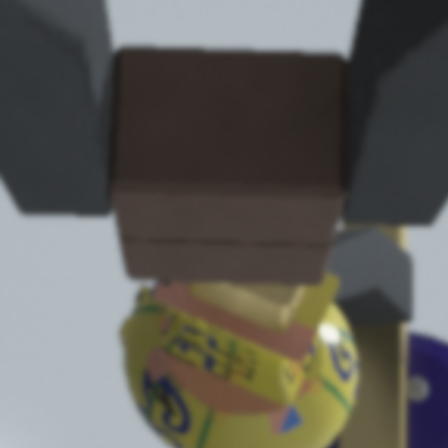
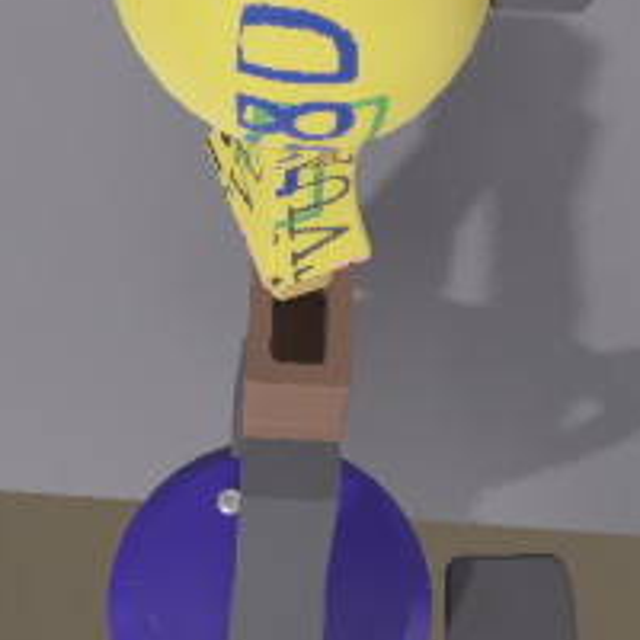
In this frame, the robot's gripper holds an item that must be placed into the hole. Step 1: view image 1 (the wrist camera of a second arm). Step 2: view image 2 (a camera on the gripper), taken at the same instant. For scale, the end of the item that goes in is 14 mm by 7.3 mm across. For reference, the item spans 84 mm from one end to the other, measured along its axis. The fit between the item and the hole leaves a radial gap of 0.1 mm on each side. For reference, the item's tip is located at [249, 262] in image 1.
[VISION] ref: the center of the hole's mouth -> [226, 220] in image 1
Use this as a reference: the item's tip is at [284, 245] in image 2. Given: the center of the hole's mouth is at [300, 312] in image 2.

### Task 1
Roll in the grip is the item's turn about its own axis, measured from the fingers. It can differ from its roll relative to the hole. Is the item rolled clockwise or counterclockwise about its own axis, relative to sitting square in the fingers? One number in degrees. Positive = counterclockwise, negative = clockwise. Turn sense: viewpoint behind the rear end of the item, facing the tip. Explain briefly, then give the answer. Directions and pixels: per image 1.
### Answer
Across its tip, its midline runs from [198, 240] to [299, 284]
Square in the fingers, that would run from [193, 260] to [304, 264]
So it's rolled about 23° counterclockwise
=> +23
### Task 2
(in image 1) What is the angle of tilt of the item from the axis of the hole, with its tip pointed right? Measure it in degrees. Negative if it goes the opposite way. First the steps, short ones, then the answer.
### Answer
Tip at [249, 262]
50 mm back along its center line: [240, 358]
If it were straight, that would be at [240, 364]
The difference has a component of 0.6 px left
At about 6.45 px/mm, that's 0.6 / 6.45 = 0.1 mm
Its rear end leans asin(0.1 / 50) = 0° that way
=> 0
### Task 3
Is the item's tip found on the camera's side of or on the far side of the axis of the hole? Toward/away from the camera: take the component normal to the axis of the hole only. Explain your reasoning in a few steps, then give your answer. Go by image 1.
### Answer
Image 1: tip at [249, 262], hole at [226, 220]
Image 2: tip at [284, 245], hole at [300, 312]
Let g be the gap along the axis, d the offset away from image 1's camera, and s the offset to the right in image 1
s ≈ 2.8 mm
In image 1 it looks 5.0 mm out along the axis: 0.34 g - 0.94 d + 0.03 s = 5.0
In image 2 it looks 7.6 mm out along the axis: 0.46 g - 0.08 d - 0.89 s = 7.6
Solving: g = 22.4 mm, d = 2.9 mm
=> Far side
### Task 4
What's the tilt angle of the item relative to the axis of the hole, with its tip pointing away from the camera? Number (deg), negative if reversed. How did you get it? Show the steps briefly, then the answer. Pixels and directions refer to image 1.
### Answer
Tip at [249, 262]
50 mm back along its center line: [240, 358]
If it were straight, that would be at [240, 364]
The difference has a component of 5.6 px away from the camera
At about 6.25 px/mm, that's 5.6 / 6.25 = 0.9 mm
Its rear end leans asin(0.9 / 50) = 1° that way, so its tip points towards the camera
=> -1
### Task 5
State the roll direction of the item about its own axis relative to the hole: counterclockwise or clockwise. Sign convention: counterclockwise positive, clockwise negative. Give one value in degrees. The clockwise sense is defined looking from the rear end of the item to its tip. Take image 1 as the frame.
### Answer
+23
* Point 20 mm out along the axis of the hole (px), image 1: [224, 278]
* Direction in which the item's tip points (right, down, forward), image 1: [0.02, -0.27, -0.96]
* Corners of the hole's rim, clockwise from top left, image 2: [274, 263], [330, 266], [328, 363], [270, 360]
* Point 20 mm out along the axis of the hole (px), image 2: [308, 236]
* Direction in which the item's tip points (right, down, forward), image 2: [-0.03, 0.60, 0.80]
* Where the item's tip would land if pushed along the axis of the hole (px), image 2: [277, 331]
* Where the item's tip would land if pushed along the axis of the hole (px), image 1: [254, 194]
